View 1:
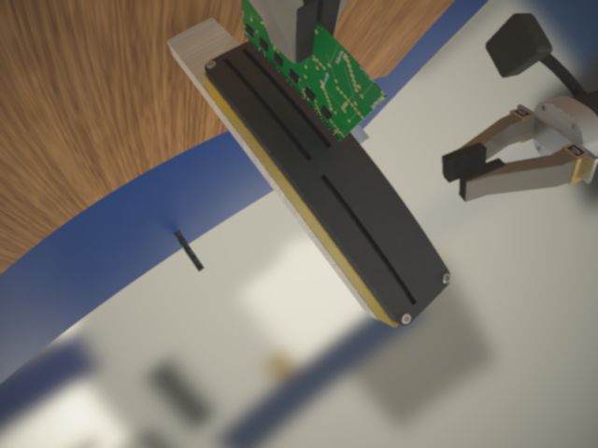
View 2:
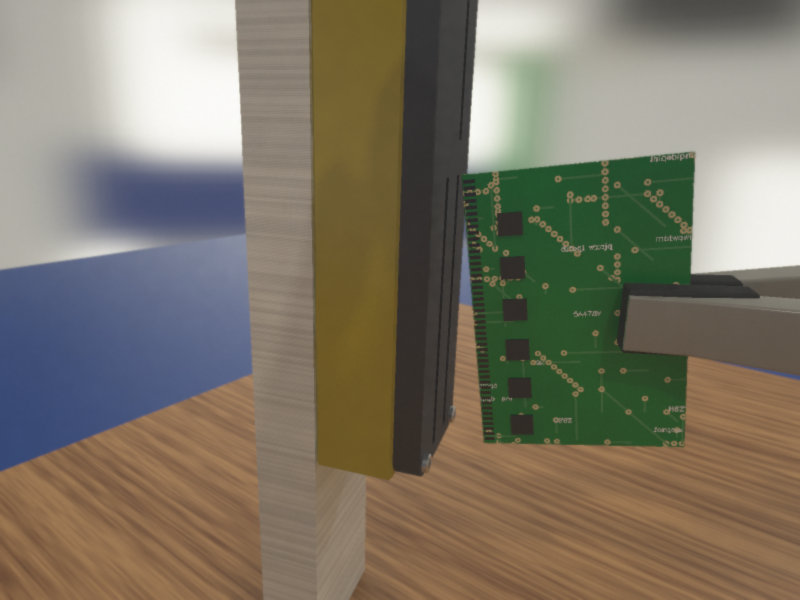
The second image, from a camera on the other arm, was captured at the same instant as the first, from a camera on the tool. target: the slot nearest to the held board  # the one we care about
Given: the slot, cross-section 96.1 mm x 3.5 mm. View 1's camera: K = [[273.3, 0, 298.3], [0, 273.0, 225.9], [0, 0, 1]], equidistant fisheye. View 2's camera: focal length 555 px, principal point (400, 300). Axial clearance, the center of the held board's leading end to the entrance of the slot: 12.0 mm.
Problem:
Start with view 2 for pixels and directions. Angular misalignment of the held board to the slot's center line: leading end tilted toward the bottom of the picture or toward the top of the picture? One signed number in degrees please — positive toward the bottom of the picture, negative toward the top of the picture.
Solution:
9.3
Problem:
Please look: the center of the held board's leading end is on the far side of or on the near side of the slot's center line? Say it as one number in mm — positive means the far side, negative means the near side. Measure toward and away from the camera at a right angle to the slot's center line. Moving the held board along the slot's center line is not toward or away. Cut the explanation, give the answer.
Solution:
-3.2
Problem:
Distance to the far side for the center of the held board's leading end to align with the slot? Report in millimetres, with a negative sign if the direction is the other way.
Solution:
3.2
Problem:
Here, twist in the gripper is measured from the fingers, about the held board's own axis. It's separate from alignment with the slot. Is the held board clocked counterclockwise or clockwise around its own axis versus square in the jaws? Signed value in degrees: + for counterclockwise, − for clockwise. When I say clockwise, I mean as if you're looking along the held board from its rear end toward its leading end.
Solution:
-0.7
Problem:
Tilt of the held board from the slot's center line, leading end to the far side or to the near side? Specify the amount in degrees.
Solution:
2.4° to the near side
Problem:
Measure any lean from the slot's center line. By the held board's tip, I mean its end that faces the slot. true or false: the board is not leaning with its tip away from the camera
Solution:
true
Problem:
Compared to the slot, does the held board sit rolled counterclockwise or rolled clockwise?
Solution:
counterclockwise
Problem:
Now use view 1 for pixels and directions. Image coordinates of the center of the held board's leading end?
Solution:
(290, 82)
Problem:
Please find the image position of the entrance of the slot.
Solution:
(283, 91)
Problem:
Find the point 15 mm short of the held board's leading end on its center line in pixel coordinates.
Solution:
(292, 70)
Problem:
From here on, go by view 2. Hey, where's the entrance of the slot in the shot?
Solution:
(440, 319)
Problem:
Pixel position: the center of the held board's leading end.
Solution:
(473, 318)
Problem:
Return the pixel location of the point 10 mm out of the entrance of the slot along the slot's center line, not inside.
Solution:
(468, 323)
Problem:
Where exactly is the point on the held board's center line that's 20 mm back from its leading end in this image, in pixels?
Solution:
(535, 316)
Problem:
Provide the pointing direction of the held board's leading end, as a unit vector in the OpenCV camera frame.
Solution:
[-0.97, 0.04, 0.25]
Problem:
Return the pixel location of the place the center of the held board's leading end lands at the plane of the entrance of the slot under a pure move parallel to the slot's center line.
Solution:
(438, 313)
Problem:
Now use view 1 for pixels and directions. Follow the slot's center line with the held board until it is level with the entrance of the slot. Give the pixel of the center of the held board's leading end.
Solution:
(288, 93)
